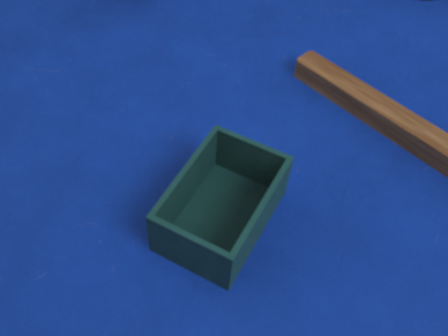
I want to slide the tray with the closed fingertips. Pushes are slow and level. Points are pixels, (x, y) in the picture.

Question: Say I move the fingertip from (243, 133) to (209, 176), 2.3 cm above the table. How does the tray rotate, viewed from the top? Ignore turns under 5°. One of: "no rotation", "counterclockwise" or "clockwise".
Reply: counterclockwise
